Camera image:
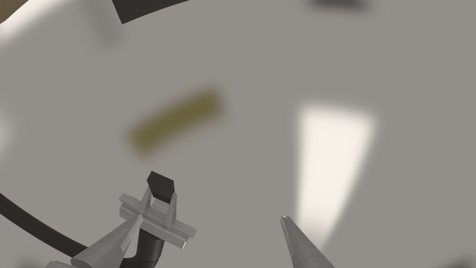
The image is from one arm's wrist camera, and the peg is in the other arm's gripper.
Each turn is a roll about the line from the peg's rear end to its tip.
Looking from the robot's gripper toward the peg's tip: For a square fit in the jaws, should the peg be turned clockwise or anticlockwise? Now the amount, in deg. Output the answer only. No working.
anticlockwise, 3°
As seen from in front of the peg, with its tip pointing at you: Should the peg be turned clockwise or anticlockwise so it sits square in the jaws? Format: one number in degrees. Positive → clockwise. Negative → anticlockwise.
3
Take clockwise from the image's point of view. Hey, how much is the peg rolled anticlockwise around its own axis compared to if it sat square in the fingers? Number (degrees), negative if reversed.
3
